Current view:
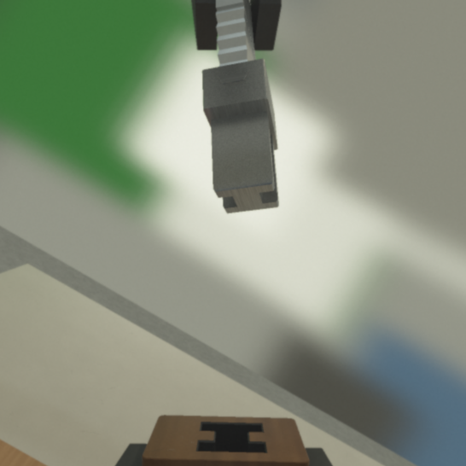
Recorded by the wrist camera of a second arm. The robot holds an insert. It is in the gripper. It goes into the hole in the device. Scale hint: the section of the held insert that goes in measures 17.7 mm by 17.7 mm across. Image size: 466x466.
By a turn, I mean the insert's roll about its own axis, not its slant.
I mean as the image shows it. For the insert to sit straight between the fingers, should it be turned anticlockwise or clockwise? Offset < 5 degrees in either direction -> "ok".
Clockwise
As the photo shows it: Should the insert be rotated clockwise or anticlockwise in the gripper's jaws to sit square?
Clockwise
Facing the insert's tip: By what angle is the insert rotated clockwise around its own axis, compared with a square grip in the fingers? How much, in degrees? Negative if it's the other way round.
-14
